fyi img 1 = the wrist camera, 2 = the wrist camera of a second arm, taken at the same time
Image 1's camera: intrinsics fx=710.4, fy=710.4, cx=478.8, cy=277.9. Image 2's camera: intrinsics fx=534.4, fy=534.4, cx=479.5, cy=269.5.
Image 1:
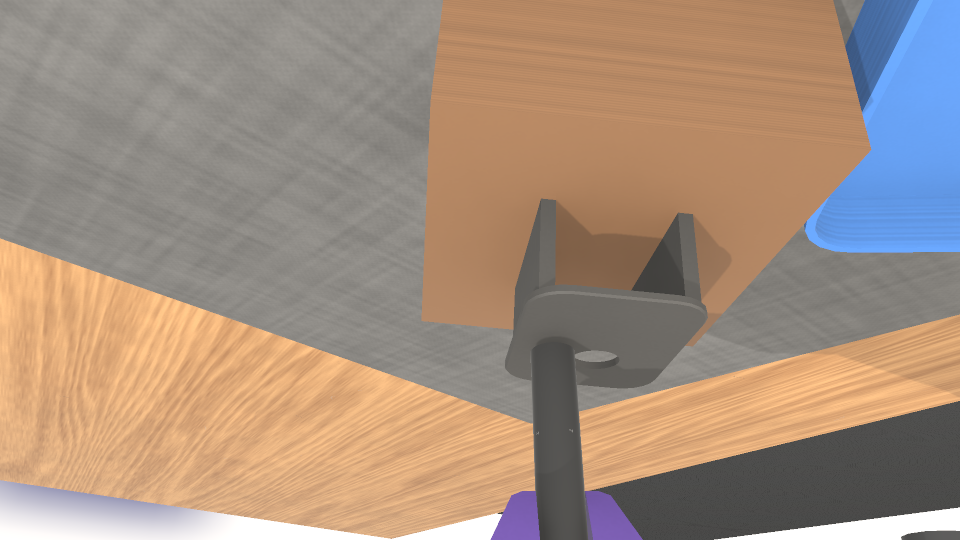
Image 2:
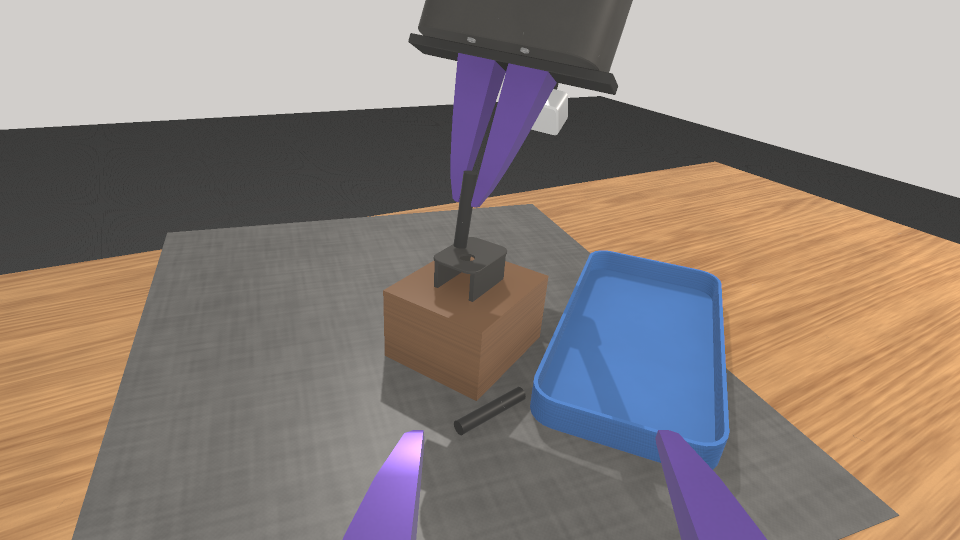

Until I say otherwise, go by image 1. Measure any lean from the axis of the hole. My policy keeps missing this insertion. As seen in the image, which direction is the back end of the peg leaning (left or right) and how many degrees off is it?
Right, 4 degrees
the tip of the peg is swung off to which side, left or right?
left
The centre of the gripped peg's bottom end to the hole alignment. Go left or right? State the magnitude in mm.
right, 8.8 mm
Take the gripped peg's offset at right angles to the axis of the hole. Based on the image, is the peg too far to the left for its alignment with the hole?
Yes
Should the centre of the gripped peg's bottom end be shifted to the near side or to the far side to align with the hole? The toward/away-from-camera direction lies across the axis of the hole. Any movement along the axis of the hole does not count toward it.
far side
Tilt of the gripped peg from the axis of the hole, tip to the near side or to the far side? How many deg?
far side, 4°
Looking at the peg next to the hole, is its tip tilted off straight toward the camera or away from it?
Its tip is tilted off away from the camera.
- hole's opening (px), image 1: (595, 360)
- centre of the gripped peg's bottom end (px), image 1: (552, 352)
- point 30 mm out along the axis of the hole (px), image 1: (597, 504)
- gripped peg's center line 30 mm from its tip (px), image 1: (560, 501)
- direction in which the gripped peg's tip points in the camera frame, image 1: [0.01, -0.84, 0.55]
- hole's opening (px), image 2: (467, 257)
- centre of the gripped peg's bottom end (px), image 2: (460, 245)
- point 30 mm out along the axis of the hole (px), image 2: (469, 213)
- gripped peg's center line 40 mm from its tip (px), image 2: (468, 187)
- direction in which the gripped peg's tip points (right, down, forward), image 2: [-0.15, 0.89, 0.43]
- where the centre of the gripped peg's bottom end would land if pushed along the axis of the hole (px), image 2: (459, 248)
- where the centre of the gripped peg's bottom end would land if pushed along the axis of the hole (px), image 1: (552, 342)
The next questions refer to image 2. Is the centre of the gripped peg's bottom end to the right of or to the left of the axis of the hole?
left
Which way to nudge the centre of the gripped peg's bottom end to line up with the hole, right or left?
right
